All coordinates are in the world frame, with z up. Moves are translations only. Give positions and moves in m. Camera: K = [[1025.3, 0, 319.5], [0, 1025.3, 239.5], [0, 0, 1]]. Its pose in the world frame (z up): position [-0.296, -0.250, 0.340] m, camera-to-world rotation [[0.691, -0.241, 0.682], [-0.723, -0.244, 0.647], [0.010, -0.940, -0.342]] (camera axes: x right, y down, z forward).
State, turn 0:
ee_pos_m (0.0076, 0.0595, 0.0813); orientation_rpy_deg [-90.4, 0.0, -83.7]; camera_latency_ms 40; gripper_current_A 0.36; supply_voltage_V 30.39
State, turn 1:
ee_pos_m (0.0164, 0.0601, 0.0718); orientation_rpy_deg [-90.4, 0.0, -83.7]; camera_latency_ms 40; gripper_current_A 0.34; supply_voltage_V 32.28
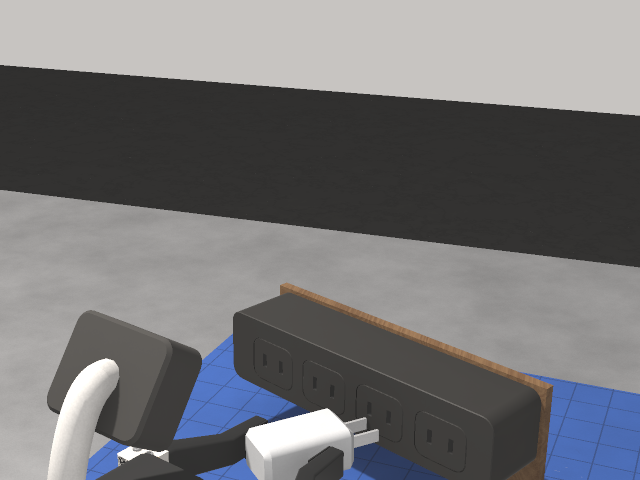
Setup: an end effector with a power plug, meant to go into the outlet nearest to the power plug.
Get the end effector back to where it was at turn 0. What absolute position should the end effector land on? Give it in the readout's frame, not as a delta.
(0.0076, 0.0595, 0.0813)

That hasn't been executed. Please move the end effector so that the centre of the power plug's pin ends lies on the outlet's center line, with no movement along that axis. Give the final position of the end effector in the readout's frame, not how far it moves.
(0.0164, 0.0583, 0.0805)
